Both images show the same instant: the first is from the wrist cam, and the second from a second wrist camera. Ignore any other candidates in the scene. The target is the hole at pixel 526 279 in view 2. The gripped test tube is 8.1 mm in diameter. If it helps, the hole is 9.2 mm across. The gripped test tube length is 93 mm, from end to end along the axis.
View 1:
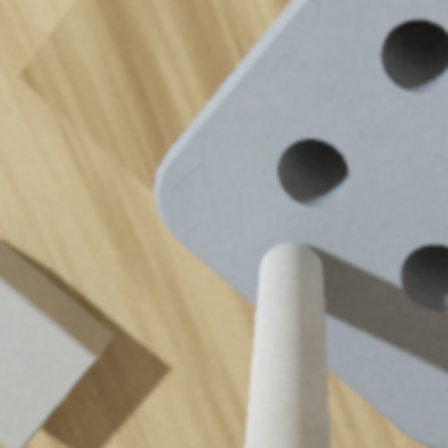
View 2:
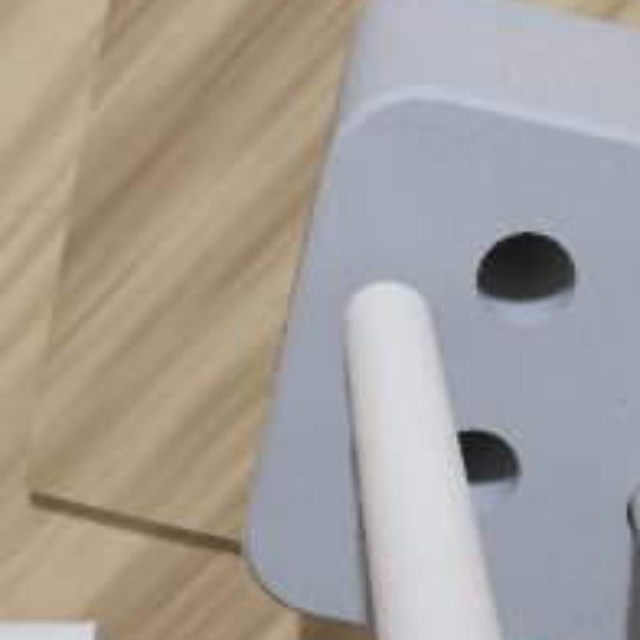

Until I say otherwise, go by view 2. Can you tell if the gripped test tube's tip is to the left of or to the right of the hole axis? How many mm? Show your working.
Leading end at (386, 316), hole at (526, 279)
Gap along the axis ≈ 0.7 mm
Pushed straight in, it lands at (386, 314)
Its miss has a component of 143.0 px to the left
Scale that way ≈ 10.87 px/mm
Offset = 143.0 / 10.87 = 13.2 mm
Final answer: left, 13.2 mm
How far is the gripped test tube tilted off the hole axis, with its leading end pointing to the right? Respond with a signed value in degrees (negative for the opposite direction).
-4
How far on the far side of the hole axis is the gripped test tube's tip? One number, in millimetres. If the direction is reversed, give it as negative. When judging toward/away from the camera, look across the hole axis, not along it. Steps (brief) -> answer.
View 2: leading end at (386, 316), hole at (526, 279)
View 1: leading end at (291, 268), hole at (313, 173)
Let g be the gap along the axis, d the offset away from view 2's camera, and s the offset to the right in view 2
s ≈ -13.1 mm
In view 2 it looks 0.3 mm out along the axis: 0.34 g + 0.93 d + 0.13 s = 0.3
In view 1 it looks 12.4 mm out along the axis: 0.38 g - 0.01 d - 0.92 s = 12.4
Solving: g = 1.0 mm, d = 1.8 mm
Final answer: +1.8
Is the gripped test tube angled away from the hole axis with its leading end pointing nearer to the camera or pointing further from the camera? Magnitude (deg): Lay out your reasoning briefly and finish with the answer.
Leading end at (386, 316)
30 mm back along its center line: (417, 506)
If it were straight, that would be at (382, 462)
The difference has a component of 49.9 px further from the camera
At about 11.95 px/mm, that's 49.9 / 11.95 = 4.2 mm
Its tail end leans asin(4.2 / 30) = 8° that way, so its leading end points nearer to the camera
Final answer: nearer, 8°
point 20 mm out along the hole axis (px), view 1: (286, 239)
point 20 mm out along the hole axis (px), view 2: (546, 363)
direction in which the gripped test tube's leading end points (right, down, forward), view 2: [-0.08, -0.30, 0.95]
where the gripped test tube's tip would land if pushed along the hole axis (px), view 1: (292, 266)
